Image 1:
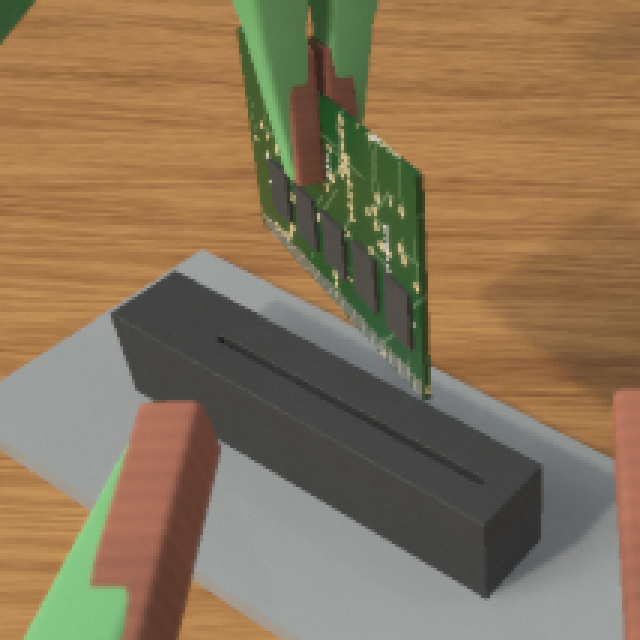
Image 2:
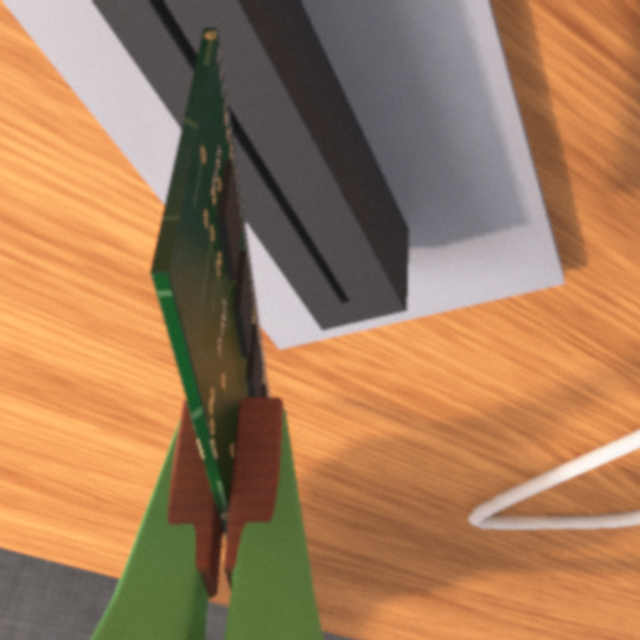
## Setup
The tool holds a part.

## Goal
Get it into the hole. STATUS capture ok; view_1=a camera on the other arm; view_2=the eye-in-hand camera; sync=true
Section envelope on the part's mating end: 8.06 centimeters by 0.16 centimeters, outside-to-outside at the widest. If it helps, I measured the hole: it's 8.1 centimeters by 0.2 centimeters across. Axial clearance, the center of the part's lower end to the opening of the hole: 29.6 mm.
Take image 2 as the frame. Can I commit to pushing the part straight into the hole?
No. Swing the part's back end 3 deg to the left and 7 deg further from the camera, pivoting on its leading end. Turn it 23 deg anticlockwise, as seen from its back end. Shift the part 2.2 mm to the left. Then push it straight in.
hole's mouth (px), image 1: (344, 405)
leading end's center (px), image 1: (338, 302)
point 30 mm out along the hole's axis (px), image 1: (327, 303)
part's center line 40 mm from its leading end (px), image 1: (320, 120)
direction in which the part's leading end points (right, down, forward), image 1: [-0.05, 0.79, 0.61]
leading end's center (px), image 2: (249, 283)
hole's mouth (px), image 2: (258, 163)
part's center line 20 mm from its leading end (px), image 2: (241, 374)
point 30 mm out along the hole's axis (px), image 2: (235, 284)
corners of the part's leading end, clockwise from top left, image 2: (206, 42), (219, 42), (275, 429), (267, 429)
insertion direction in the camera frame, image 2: [0.07, -0.84, 0.54]
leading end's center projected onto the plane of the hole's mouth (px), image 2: (271, 165)
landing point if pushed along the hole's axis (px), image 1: (353, 402)
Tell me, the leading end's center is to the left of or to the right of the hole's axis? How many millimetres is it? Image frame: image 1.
right, 2.2 mm
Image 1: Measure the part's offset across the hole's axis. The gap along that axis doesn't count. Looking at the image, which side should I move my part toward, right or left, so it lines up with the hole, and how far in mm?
Left, 2.2 mm
